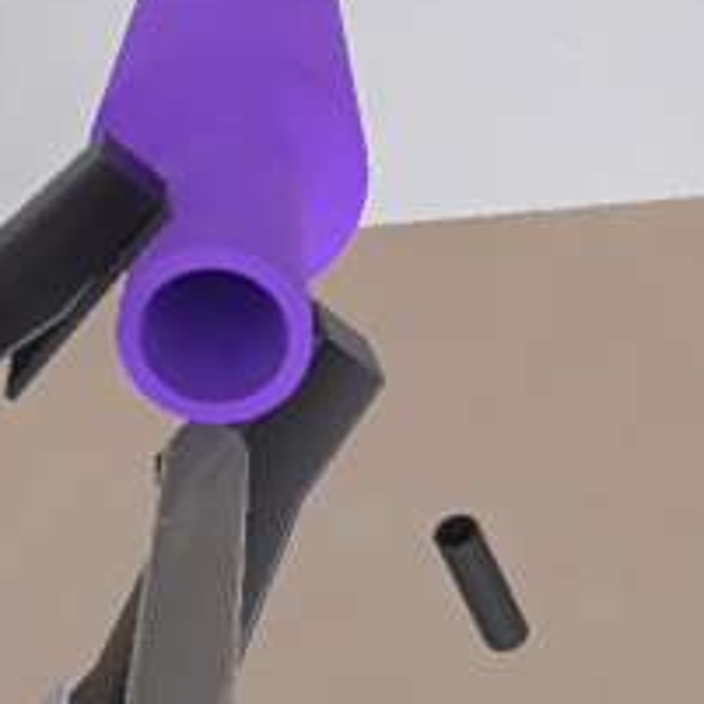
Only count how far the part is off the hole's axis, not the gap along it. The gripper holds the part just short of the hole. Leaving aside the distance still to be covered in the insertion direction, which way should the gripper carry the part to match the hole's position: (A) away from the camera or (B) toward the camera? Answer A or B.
B
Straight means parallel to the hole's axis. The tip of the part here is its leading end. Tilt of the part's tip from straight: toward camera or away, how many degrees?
Toward, 2.0°
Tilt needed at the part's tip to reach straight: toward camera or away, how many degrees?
Away, 2.0°
